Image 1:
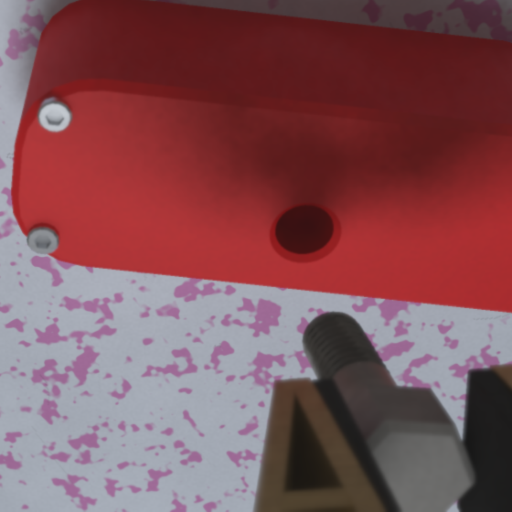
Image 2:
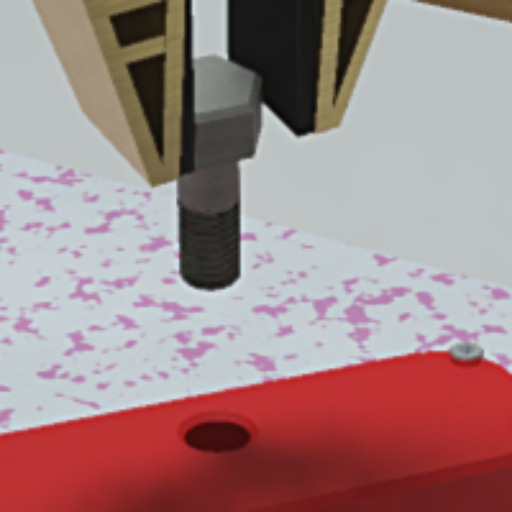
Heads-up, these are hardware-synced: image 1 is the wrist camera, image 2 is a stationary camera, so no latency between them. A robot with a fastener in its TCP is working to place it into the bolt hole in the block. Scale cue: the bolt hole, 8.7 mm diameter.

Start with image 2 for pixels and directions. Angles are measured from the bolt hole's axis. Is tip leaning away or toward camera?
away

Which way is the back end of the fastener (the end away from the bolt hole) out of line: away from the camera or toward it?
Toward it

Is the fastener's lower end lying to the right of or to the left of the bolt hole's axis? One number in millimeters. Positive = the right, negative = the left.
-0.5

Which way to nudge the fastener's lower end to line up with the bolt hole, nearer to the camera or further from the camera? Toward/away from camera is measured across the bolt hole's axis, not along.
nearer

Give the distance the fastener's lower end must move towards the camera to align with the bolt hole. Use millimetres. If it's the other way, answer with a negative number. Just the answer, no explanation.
+1.1
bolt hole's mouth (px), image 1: [305, 233]
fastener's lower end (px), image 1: [331, 337]
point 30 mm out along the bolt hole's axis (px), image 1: [342, 367]
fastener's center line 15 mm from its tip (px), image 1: [367, 402]
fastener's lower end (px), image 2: [210, 273]
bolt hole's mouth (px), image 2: [217, 431]
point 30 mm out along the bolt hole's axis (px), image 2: [213, 227]
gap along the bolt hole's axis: 22.9 mm
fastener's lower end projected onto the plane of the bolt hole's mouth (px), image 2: [213, 427]
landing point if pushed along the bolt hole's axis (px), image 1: [304, 240]

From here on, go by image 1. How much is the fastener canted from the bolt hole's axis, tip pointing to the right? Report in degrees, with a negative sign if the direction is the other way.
-7

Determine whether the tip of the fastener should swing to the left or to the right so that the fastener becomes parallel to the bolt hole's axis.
right
